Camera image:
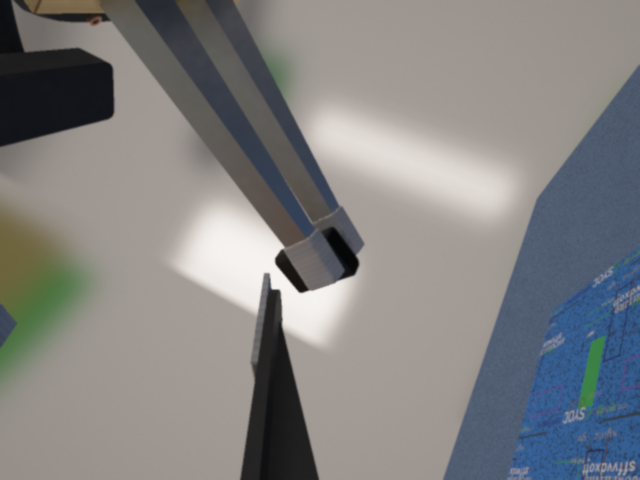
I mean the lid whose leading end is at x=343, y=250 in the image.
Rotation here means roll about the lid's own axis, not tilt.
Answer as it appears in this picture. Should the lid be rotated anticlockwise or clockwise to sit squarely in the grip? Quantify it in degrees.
9° clockwise
